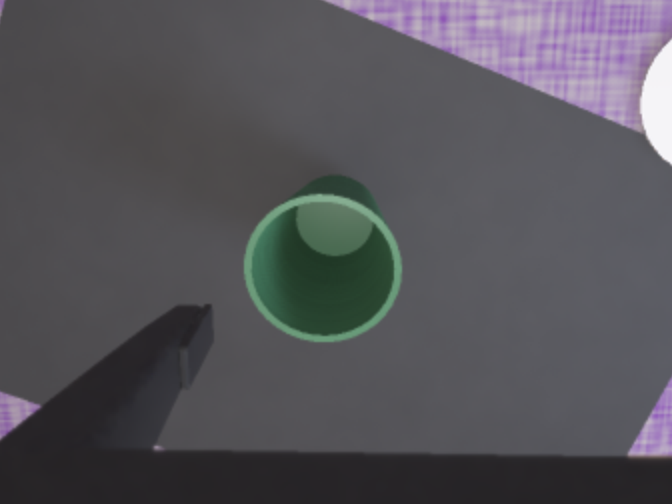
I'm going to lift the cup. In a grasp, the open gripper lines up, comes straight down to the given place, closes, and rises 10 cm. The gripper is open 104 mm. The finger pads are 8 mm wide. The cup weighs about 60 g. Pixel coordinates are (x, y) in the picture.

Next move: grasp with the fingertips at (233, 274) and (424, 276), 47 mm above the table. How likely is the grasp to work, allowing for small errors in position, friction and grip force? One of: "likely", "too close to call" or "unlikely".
likely
